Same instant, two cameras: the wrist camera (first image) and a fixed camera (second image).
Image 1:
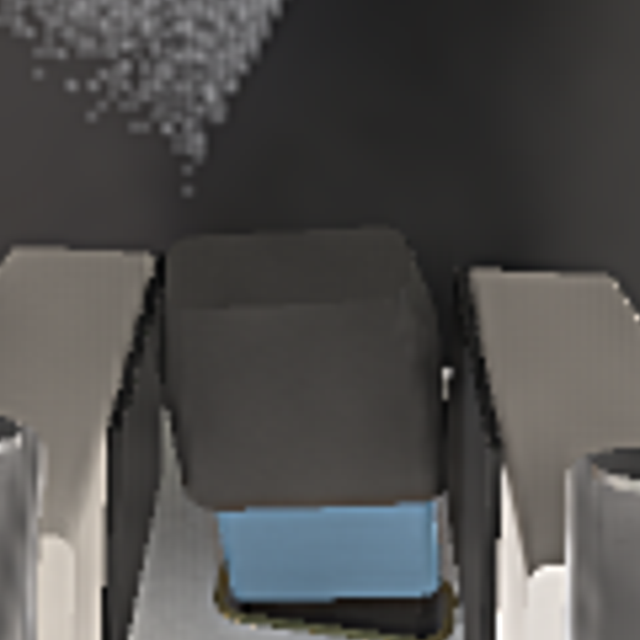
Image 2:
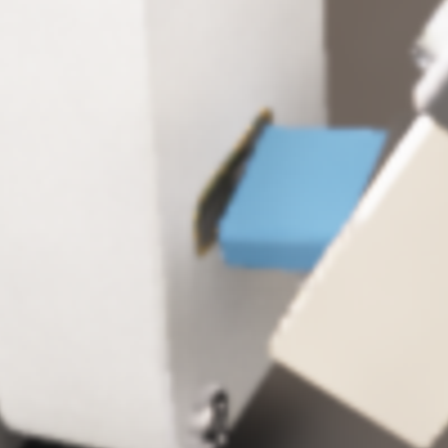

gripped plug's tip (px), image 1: (335, 573)
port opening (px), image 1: (335, 598)
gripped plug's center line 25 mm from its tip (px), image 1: (291, 308)
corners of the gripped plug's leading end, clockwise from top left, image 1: (233, 549), (440, 543), (441, 597), (230, 604)
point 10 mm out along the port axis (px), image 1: (334, 485)
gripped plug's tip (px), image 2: (246, 195)
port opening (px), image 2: (234, 181)
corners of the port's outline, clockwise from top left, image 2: (268, 109), (270, 158), (199, 255), (195, 205)
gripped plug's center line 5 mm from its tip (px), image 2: (308, 198)
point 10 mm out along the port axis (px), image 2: (355, 205)
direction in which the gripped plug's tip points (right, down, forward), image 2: [-0.98, -0.05, 0.17]
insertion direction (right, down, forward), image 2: [-0.97, -0.18, 0.18]
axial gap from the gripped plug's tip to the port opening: 0.9 mm
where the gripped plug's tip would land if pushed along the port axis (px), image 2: (235, 193)
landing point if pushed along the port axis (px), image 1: (335, 583)
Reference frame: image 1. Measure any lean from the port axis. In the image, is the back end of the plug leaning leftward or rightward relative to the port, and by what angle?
Leftward, 6°
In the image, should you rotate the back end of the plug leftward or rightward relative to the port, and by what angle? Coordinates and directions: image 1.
Rightward, 6°
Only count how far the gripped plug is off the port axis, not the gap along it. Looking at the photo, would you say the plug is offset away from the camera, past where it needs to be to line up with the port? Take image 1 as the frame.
Yes
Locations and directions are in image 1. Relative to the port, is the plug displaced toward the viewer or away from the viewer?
Away from the viewer
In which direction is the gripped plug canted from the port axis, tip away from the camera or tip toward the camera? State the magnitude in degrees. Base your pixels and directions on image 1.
away, 5 degrees
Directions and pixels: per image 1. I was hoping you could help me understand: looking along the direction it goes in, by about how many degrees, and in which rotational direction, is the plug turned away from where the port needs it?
8° counterclockwise
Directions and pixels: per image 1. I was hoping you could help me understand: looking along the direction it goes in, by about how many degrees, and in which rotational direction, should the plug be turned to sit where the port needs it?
8° clockwise
